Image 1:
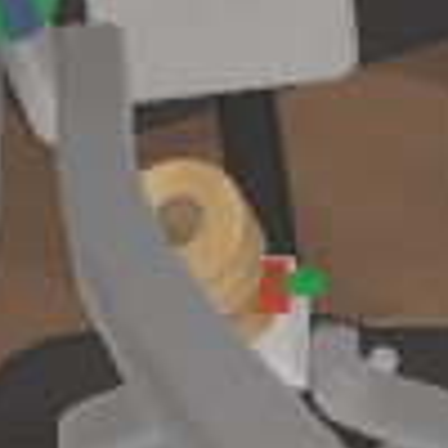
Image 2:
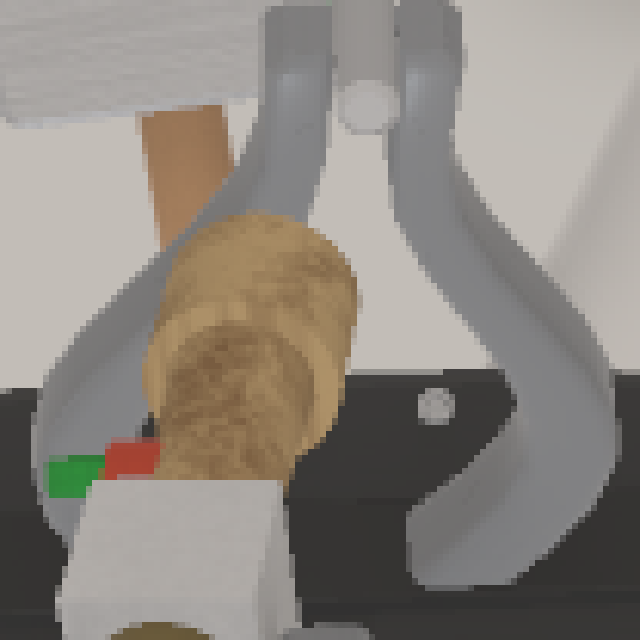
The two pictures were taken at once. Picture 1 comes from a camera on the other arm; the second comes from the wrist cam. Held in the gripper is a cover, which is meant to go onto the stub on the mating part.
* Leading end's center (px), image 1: (177, 220)
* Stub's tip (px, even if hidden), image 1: (61, 122)
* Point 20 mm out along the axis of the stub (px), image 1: (93, 197)
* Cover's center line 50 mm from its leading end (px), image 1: (270, 353)
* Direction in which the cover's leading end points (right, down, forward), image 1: [-0.25, -0.38, -0.89]
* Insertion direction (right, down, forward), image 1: [-0.12, -0.38, -0.92]
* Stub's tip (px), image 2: (367, 112)
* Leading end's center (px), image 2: (264, 293)
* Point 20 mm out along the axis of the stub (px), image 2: (372, 239)
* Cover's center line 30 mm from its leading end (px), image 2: (202, 541)
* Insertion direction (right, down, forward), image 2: [-0.03, -0.67, 0.74]
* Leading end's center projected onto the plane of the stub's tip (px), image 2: (267, 133)
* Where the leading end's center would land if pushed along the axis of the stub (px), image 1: (147, 131)
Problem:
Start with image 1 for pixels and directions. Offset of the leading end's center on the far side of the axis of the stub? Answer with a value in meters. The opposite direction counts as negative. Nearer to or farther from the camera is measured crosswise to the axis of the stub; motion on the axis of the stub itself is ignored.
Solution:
-0.0040
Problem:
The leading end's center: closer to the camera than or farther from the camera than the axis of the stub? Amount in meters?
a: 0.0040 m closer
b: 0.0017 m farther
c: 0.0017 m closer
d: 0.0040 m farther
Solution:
a
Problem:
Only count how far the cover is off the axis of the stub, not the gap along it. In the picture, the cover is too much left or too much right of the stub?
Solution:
Too much right
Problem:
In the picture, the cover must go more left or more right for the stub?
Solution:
More left
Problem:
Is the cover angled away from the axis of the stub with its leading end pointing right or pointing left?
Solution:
Left
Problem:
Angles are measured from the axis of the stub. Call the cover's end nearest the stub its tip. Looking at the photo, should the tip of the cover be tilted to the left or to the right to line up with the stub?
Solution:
To the right.
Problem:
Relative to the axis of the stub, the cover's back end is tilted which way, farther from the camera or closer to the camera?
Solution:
Closer
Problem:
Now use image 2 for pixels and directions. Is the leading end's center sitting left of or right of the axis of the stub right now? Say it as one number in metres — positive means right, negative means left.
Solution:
-0.0081
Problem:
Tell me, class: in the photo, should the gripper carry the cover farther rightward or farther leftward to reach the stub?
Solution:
It should carry it farther rightward.
